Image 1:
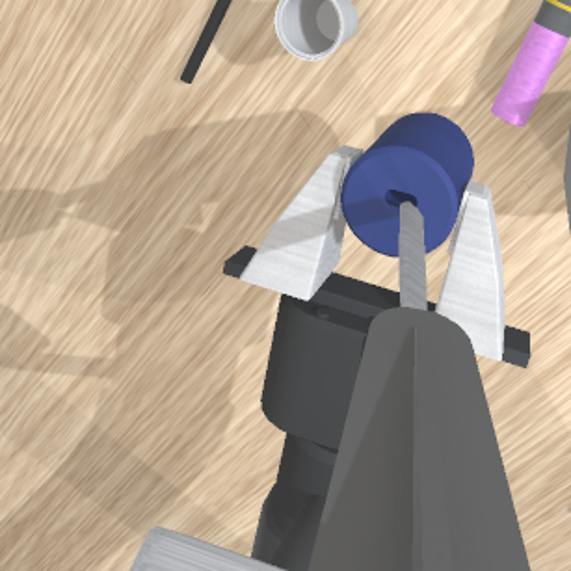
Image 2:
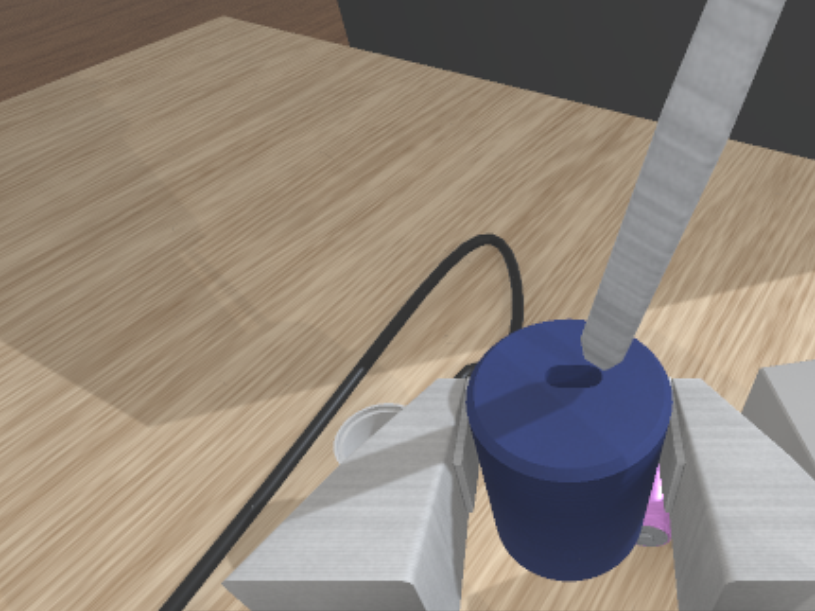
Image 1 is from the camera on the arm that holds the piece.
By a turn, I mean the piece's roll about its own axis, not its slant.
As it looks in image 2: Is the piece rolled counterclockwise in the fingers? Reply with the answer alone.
no
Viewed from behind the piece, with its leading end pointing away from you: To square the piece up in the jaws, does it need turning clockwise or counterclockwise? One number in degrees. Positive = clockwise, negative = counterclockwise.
-30
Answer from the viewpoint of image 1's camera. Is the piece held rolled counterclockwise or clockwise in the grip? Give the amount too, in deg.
30 degrees clockwise
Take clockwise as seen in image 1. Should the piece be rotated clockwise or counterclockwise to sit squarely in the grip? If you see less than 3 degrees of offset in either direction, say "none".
counterclockwise
